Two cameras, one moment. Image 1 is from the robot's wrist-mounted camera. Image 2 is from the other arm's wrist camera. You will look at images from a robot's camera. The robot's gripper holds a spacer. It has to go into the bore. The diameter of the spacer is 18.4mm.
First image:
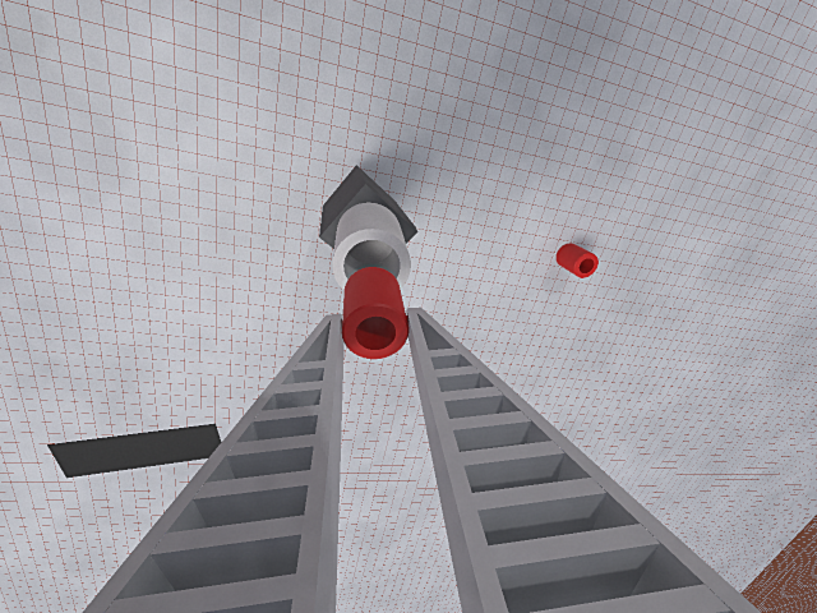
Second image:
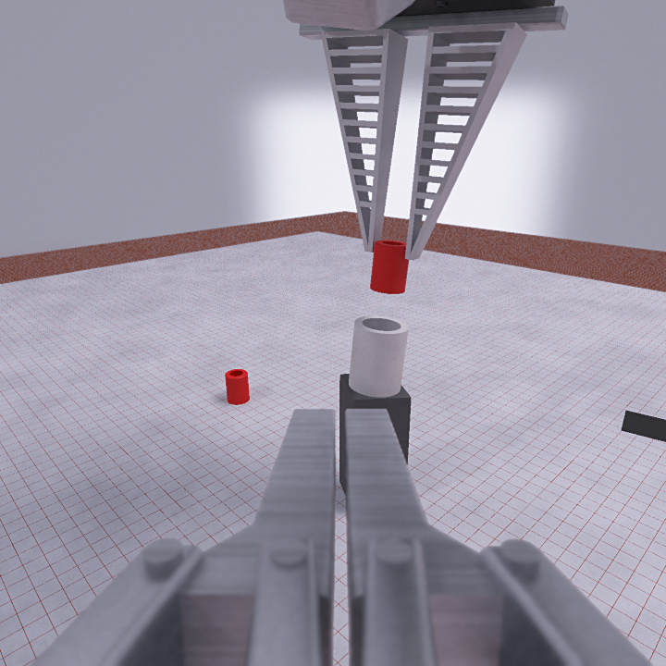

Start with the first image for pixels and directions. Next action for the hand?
It's lined up and straight, so slide it straight in.
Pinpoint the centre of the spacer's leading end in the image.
(372, 292)
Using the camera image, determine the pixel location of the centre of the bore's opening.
(372, 266)
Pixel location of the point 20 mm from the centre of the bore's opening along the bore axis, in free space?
(374, 291)
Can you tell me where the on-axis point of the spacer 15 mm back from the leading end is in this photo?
(374, 316)
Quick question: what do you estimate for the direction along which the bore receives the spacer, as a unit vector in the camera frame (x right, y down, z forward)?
[-0.12, -0.50, 0.86]
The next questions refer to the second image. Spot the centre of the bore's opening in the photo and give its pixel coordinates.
(381, 324)
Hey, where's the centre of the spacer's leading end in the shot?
(387, 289)
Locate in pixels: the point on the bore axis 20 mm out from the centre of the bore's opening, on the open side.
(385, 288)
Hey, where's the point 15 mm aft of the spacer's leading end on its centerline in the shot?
(390, 261)
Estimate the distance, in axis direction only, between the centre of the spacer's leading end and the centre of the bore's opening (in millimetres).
19.3 mm
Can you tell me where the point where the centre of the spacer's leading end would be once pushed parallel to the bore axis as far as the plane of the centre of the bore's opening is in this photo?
(383, 324)
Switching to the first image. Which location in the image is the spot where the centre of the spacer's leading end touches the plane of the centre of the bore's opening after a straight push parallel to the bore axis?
(370, 268)
